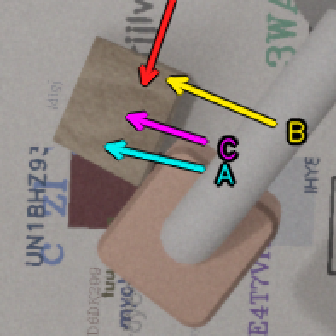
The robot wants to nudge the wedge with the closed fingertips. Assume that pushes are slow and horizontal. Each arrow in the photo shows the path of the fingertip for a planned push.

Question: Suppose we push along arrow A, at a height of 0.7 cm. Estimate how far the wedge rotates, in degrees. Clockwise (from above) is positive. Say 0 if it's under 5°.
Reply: 29
